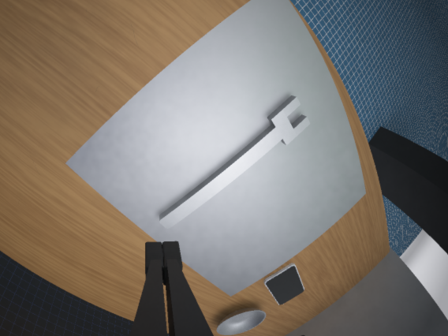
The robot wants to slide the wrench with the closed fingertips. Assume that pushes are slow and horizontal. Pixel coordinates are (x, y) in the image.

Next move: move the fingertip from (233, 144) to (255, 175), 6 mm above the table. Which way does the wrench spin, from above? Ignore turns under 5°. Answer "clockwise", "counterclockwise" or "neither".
clockwise
